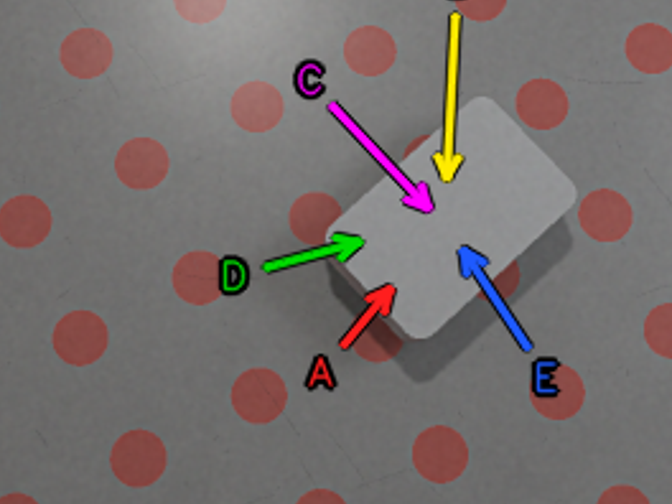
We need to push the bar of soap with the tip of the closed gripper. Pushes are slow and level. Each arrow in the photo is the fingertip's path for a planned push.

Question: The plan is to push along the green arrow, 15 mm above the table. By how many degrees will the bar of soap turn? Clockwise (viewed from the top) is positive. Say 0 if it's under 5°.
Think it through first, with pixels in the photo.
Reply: The push goes from (267, 267) to (358, 242).
In the photo, it goes mostly right.
The center of mass is at (446, 221).
The push's line passes through the center of mass.
Pushing right, through the center of mass, slides it with almost no turn.
Answer: 0
